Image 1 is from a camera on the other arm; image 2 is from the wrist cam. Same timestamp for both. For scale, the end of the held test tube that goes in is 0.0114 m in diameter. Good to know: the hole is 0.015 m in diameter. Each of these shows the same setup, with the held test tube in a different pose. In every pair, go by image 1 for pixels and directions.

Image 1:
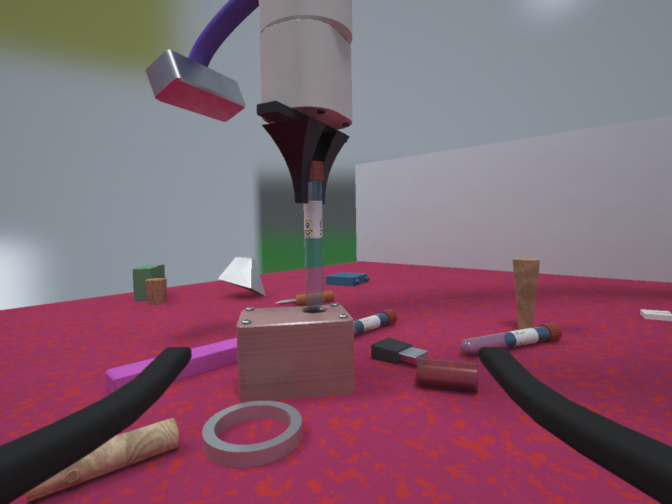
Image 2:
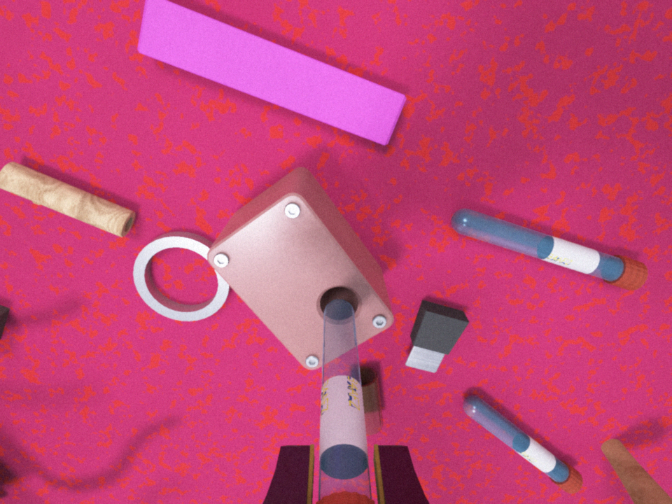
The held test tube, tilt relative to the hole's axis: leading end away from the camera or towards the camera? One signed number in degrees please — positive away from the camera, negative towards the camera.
0
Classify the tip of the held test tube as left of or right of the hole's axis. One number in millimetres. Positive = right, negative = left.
0
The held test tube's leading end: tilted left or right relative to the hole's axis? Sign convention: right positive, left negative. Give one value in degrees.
0
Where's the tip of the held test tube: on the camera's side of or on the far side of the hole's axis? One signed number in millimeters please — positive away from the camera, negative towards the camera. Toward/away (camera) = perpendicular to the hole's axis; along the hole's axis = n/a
0
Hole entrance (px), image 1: (314, 309)

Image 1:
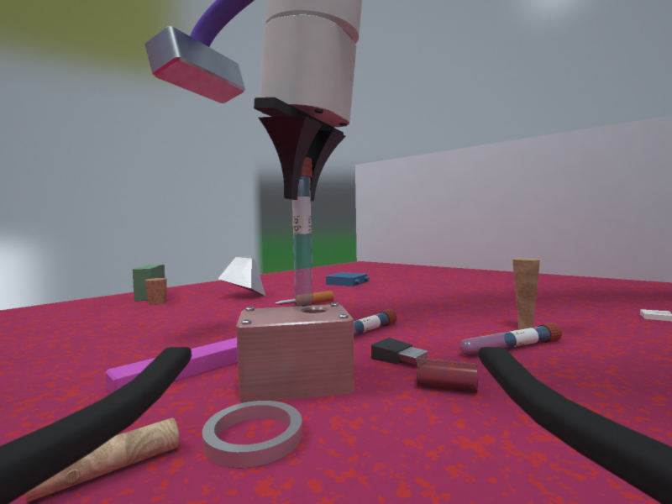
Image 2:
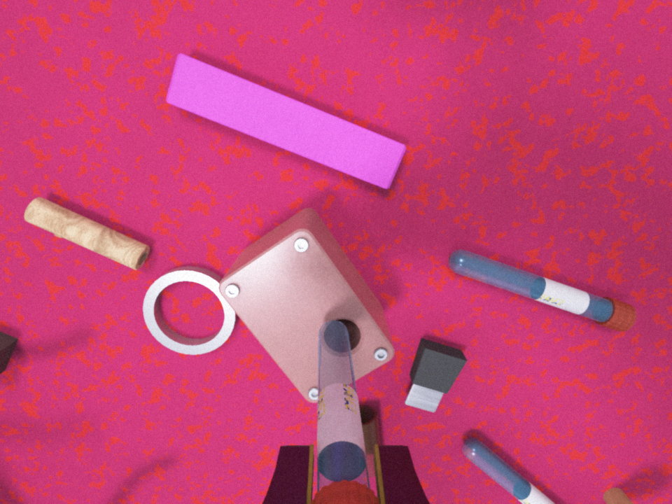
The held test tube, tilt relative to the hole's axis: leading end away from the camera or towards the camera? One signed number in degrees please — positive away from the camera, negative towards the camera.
-2
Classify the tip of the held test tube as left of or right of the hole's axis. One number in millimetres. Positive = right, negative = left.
-6
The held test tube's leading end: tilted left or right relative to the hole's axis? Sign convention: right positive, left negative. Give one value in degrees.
0
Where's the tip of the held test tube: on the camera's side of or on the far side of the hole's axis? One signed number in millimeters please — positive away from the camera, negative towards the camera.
-1
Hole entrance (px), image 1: (314, 309)

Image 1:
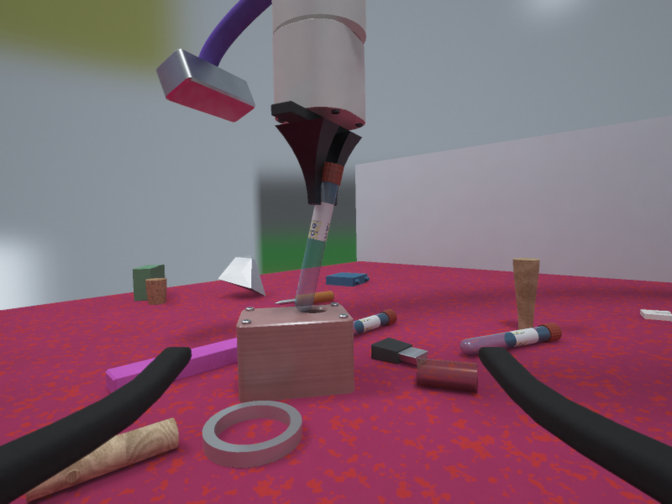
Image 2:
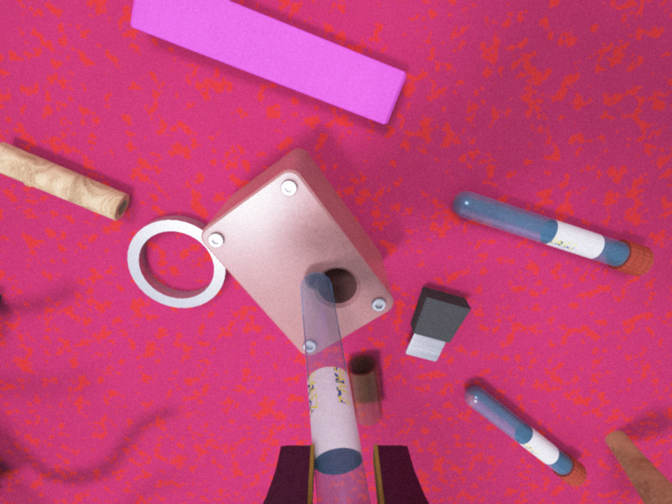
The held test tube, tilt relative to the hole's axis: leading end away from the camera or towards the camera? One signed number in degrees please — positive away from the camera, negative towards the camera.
0
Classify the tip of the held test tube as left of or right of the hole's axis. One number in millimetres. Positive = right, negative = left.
-8
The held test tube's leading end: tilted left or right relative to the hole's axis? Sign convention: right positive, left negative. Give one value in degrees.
-13
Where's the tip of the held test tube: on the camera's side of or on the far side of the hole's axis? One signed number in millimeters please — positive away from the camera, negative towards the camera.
-5
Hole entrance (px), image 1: (314, 309)

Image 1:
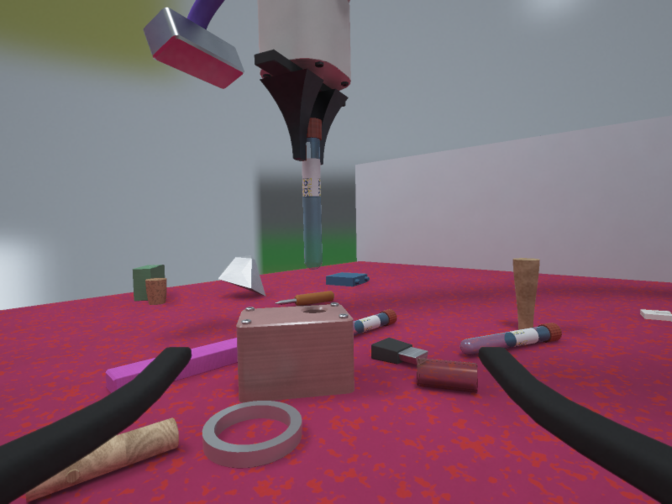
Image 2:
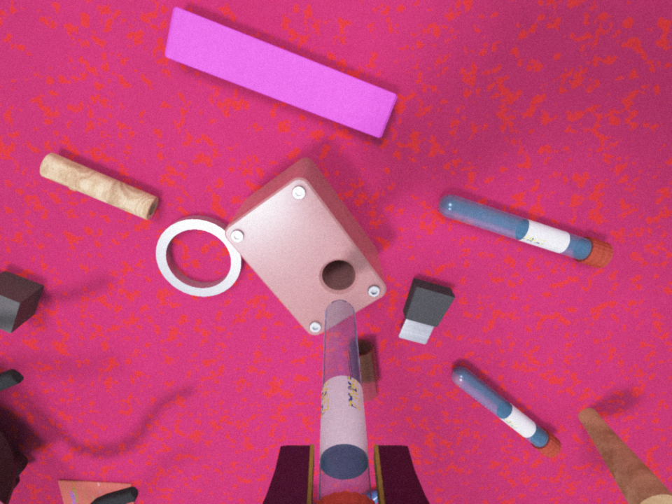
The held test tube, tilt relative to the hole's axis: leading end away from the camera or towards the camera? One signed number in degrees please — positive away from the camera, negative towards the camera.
0
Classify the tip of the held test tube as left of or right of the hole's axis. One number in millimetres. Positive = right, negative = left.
0
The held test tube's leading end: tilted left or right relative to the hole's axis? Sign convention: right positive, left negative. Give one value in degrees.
0
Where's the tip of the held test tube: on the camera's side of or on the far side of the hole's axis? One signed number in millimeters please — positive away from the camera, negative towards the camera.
0
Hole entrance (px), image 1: (314, 309)

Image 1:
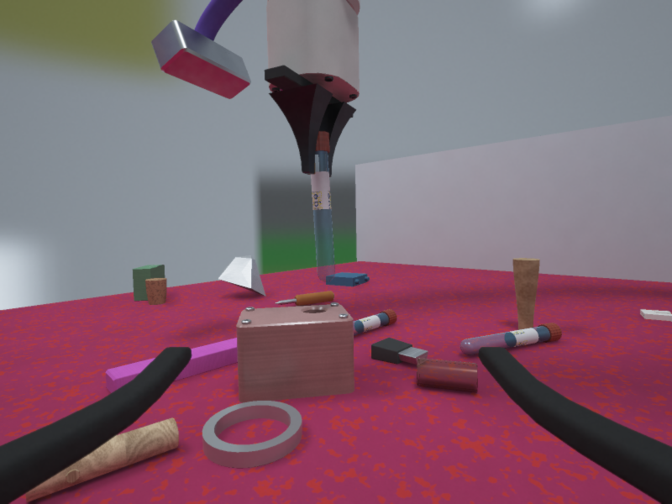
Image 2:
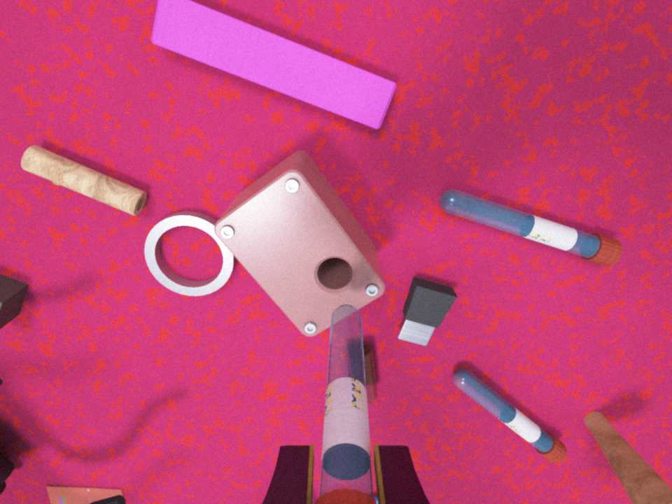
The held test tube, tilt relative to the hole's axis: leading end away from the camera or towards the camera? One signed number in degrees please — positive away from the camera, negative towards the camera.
1
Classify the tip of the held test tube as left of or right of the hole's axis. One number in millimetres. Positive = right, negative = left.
8
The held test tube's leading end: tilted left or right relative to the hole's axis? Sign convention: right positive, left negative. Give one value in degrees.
2
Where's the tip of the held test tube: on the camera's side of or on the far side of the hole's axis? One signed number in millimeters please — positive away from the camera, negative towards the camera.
0
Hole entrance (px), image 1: (314, 309)

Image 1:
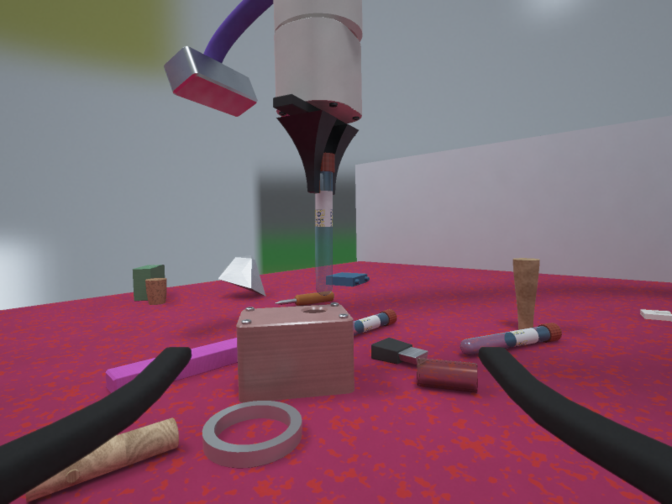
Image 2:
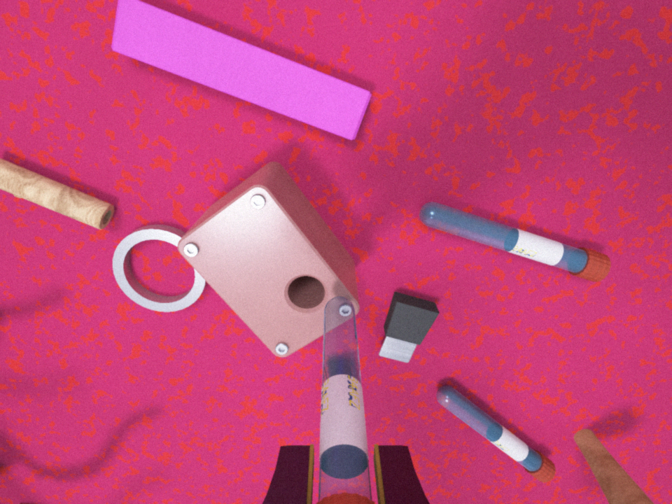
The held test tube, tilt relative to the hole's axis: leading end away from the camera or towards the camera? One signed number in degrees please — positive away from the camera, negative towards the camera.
0
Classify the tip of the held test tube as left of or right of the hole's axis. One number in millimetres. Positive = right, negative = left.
7
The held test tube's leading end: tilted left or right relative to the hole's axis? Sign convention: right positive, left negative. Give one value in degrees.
-1
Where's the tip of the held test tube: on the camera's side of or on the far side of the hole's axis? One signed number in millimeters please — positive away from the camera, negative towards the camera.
11
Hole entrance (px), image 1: (314, 309)
